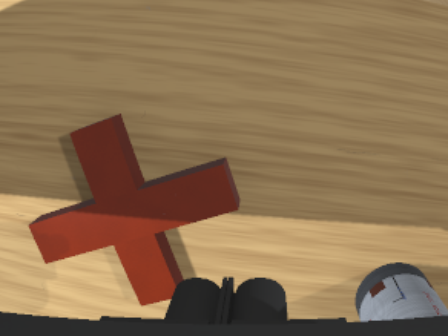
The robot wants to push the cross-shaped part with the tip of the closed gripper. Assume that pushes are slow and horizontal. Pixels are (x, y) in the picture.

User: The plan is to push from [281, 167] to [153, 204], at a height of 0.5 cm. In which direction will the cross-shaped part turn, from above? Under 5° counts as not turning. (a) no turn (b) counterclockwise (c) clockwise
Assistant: a
